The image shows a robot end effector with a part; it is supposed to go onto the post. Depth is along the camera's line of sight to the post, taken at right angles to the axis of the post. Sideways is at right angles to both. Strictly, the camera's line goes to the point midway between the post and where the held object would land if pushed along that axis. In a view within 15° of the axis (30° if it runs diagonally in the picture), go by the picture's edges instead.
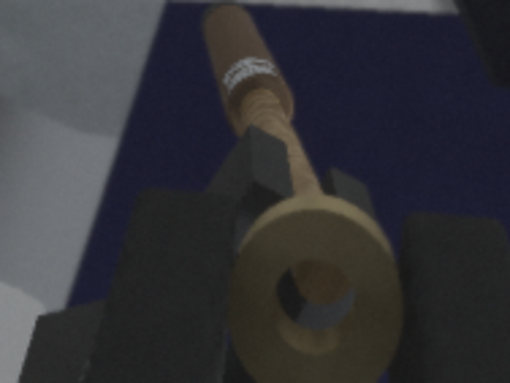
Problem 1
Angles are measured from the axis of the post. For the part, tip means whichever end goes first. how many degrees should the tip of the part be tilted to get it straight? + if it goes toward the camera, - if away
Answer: +11.0°

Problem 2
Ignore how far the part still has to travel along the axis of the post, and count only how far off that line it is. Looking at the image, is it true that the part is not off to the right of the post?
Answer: Yes

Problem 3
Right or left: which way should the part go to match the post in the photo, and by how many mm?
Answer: Right, 1.4 mm

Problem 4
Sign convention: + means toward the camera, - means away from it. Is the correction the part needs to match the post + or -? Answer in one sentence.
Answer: The correction is -.

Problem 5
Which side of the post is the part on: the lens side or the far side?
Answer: the lens side

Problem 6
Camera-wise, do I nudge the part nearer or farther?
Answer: farther

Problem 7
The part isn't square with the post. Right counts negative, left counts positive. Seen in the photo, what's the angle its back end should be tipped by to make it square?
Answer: -8.3°

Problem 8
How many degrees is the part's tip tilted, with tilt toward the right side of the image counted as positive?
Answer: 8.3°
